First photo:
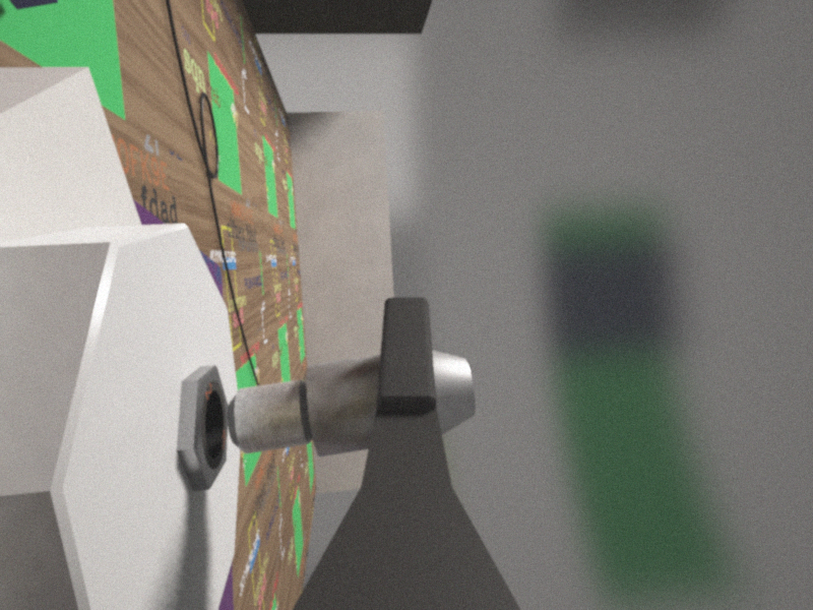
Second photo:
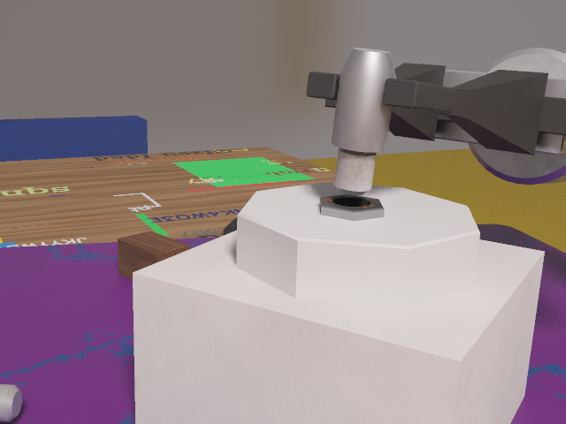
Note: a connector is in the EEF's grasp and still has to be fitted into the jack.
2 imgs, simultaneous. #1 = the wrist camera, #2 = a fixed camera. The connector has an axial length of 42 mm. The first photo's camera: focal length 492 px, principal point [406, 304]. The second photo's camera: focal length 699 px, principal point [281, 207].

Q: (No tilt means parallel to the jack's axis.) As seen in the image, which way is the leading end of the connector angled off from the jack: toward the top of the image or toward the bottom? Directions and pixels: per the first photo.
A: bottom

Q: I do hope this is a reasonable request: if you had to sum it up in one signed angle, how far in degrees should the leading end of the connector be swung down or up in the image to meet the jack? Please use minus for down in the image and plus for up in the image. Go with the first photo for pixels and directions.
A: +4°

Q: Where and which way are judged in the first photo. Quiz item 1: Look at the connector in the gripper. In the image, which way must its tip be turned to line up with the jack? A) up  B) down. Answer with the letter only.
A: A

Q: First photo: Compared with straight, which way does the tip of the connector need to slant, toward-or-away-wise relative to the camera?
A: Toward the camera

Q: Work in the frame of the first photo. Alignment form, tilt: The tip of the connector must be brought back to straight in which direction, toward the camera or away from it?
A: The tip must be brought back 3° toward the camera.
